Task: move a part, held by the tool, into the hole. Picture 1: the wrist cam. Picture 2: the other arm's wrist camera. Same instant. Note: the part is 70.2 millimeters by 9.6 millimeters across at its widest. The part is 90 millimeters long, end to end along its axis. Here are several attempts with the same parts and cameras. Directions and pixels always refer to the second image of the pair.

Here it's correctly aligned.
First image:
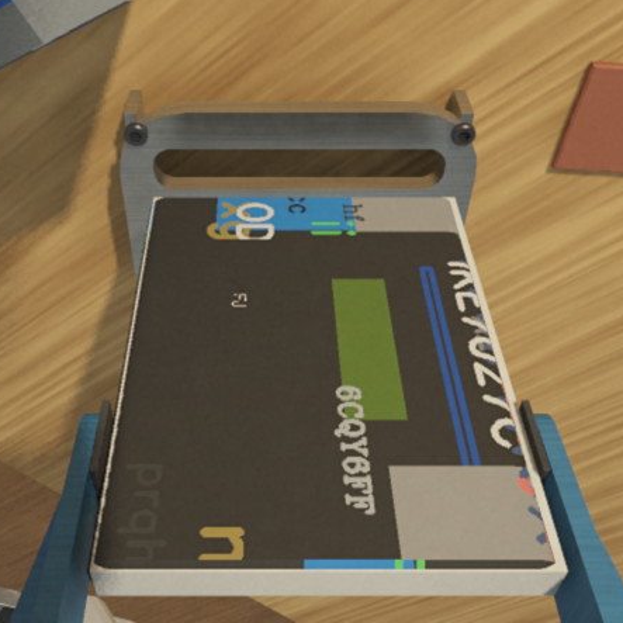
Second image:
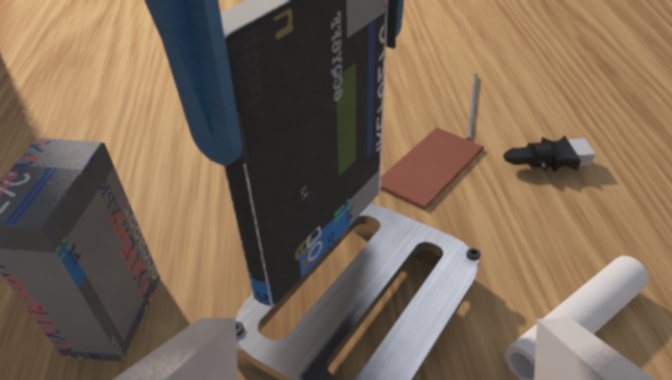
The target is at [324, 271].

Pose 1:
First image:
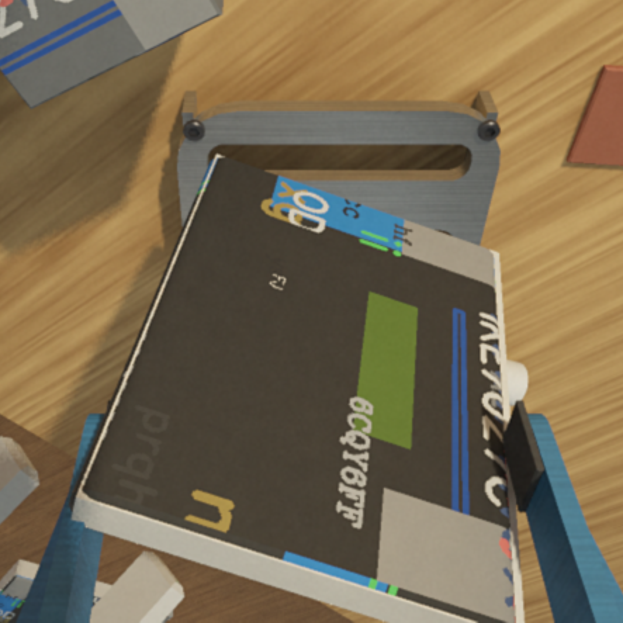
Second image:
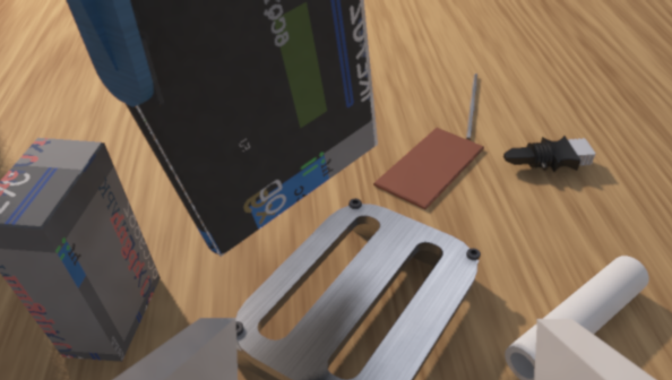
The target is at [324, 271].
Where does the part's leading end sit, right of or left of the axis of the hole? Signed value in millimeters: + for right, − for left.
-7.6
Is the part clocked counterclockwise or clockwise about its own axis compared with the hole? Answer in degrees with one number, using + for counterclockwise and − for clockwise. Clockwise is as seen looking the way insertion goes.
-16
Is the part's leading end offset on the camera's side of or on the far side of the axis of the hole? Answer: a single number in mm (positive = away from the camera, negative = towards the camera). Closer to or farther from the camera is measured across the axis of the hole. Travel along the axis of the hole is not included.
5.6
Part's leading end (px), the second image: [296, 192]
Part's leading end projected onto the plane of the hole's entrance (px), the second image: [304, 262]
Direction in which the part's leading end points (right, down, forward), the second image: [0.05, 0.56, 0.83]

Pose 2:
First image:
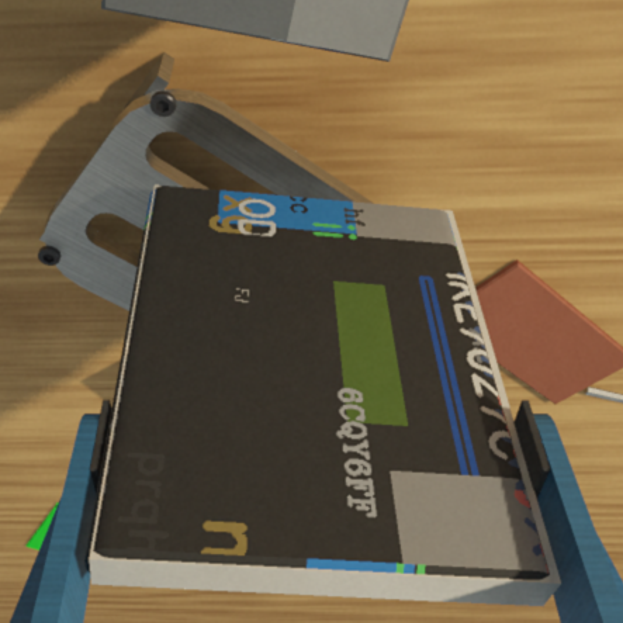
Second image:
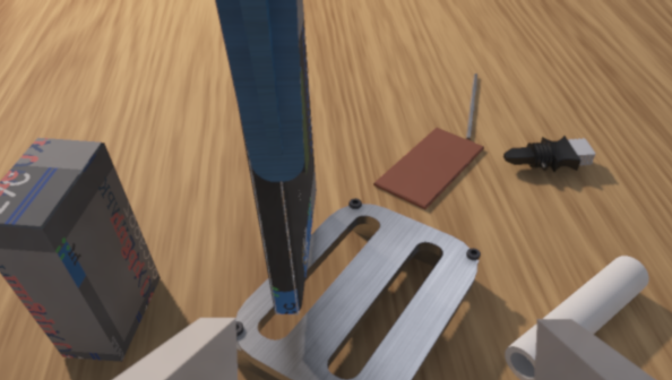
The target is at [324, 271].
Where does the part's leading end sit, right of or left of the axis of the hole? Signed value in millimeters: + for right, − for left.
-9.3
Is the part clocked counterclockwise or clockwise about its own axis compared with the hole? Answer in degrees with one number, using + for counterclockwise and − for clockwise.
31
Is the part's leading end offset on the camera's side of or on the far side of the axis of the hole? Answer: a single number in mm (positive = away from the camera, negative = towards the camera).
6.6
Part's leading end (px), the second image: [297, 244]
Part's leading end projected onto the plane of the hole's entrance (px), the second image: [299, 260]
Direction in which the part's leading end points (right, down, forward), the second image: [-0.04, 0.69, 0.72]
